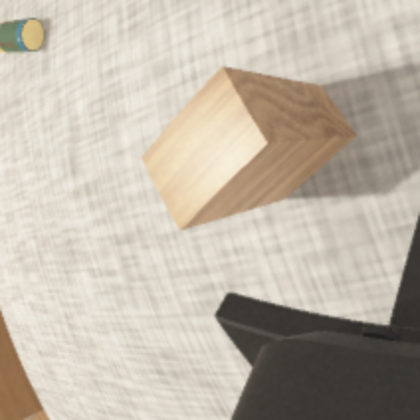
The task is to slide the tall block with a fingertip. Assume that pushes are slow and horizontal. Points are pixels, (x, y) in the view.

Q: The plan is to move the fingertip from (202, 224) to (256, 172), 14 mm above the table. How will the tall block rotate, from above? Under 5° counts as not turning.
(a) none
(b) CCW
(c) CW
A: a
